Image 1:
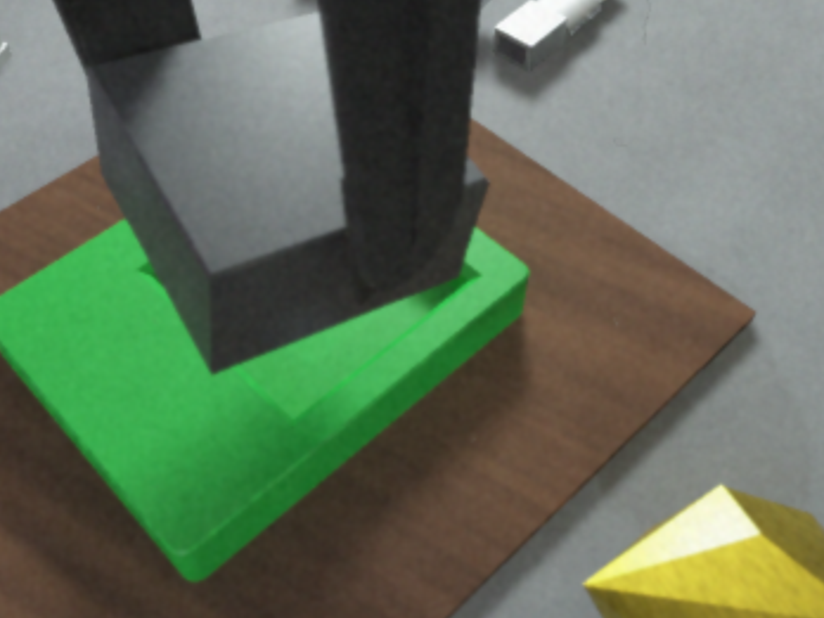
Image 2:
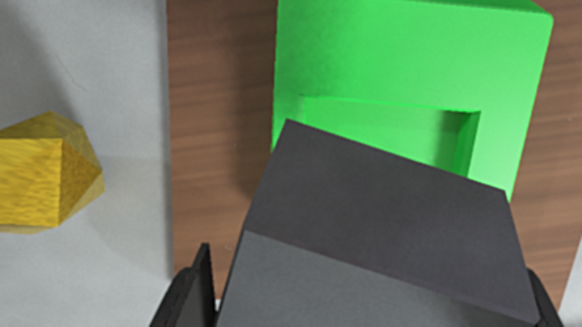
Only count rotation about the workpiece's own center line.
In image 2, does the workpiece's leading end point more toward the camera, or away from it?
away

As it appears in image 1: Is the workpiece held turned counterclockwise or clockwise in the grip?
clockwise

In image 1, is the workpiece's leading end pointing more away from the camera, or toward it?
away

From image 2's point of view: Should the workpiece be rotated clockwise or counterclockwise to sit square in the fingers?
counterclockwise
